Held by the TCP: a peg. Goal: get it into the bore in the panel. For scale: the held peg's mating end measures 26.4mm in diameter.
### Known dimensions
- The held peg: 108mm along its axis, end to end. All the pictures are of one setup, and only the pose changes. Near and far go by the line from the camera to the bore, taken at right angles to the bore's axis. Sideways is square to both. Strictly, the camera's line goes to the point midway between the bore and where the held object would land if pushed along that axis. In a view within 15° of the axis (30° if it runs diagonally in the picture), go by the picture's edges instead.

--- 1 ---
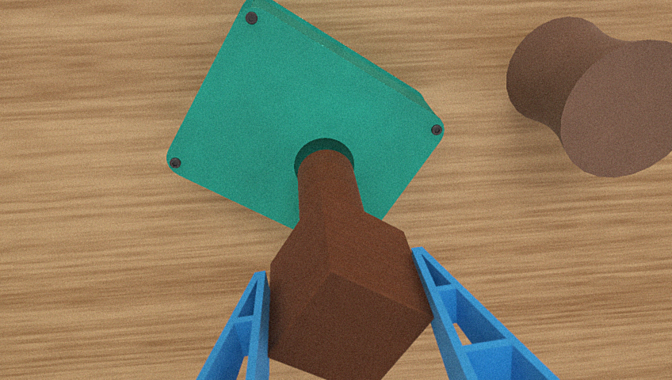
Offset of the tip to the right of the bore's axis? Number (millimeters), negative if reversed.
0
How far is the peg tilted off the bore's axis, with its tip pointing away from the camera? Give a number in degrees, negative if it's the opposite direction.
0
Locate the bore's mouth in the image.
(324, 166)
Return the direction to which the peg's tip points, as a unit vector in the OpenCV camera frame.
[-0.09, -0.47, 0.88]

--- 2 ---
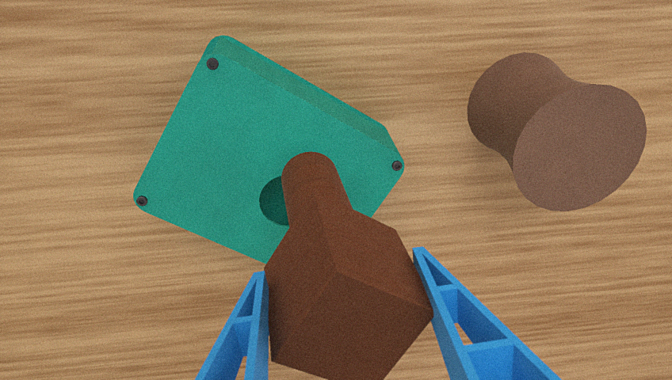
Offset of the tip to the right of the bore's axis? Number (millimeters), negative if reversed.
11
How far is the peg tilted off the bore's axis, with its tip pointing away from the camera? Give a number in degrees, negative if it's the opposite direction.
0
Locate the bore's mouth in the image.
(288, 201)
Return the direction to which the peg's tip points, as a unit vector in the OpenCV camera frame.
[-0.17, -0.46, 0.87]

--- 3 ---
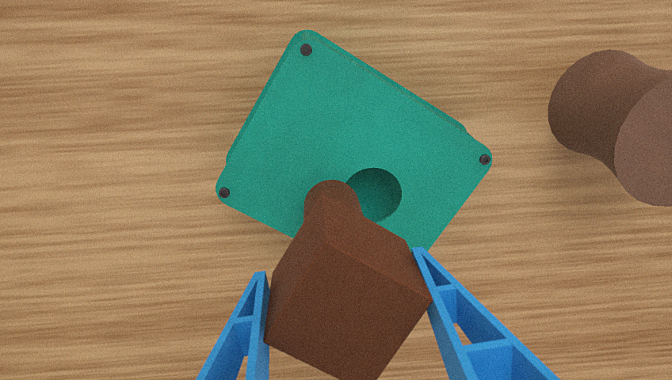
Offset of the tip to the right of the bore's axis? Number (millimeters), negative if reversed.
-20
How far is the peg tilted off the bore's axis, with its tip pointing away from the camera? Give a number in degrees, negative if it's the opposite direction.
7
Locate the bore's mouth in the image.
(371, 196)
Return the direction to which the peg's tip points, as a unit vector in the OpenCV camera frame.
[-0.06, -0.29, 0.96]

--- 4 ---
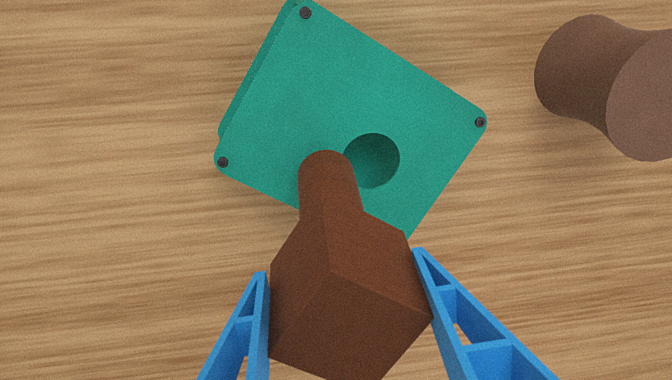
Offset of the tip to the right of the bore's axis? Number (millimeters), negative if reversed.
-22
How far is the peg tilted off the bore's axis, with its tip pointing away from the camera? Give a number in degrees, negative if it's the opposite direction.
-1
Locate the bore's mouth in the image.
(370, 161)
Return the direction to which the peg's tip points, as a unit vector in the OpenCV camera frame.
[-0.09, -0.47, 0.88]

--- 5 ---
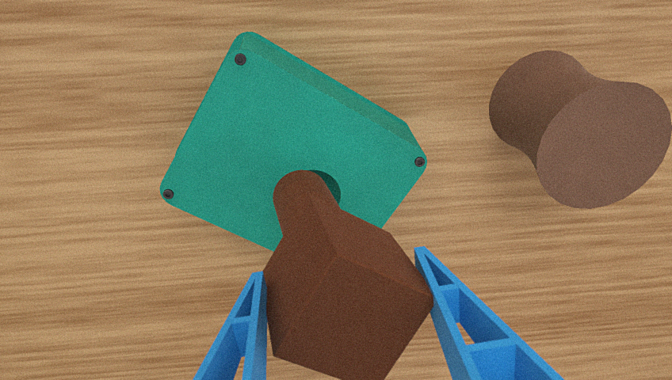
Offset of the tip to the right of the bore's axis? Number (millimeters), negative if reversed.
-5
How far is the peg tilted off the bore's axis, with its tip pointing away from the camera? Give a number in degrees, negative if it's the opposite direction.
7
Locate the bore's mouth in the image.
(311, 196)
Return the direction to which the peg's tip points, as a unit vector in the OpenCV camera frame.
[-0.22, -0.35, 0.91]

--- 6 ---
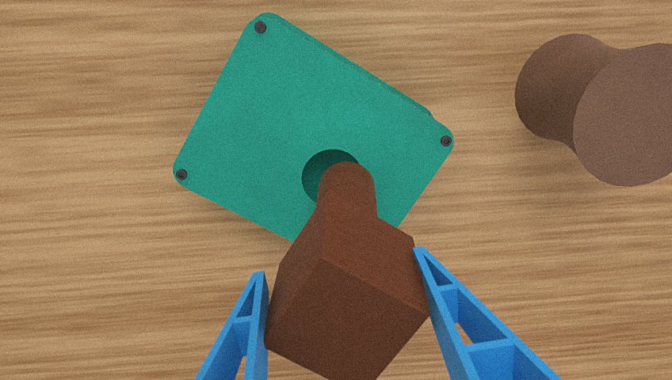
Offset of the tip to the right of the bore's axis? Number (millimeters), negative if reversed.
6
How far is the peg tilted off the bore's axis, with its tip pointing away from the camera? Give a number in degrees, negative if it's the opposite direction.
0
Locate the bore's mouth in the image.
(332, 178)
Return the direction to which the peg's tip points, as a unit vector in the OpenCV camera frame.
[0.02, -0.40, 0.92]

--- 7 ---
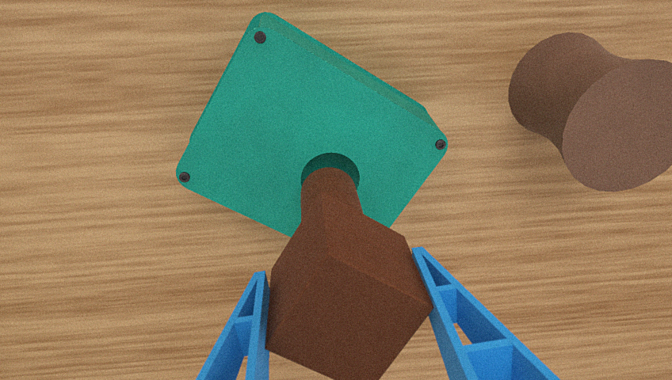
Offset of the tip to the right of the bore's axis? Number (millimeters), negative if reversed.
-2
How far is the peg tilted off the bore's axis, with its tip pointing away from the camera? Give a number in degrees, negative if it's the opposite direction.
7
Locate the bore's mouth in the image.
(330, 179)
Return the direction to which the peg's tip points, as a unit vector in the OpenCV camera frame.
[-0.07, -0.36, 0.93]

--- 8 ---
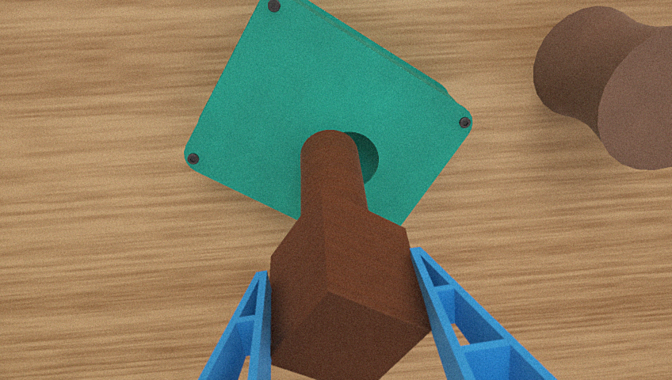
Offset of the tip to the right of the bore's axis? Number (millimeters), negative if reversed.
-8
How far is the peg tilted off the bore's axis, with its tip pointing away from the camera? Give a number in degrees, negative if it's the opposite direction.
-9
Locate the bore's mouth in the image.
(347, 161)
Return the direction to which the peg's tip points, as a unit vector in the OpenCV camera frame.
[-0.06, -0.59, 0.81]
